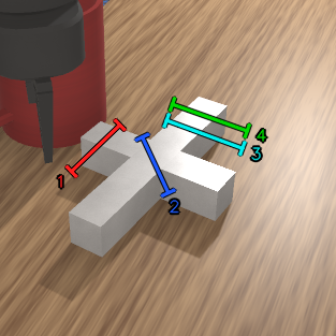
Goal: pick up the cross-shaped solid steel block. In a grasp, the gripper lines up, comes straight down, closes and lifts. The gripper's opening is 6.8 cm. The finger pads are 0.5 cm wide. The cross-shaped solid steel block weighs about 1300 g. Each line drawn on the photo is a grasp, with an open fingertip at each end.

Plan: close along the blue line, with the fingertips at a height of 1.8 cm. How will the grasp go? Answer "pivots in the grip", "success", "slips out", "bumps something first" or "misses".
success
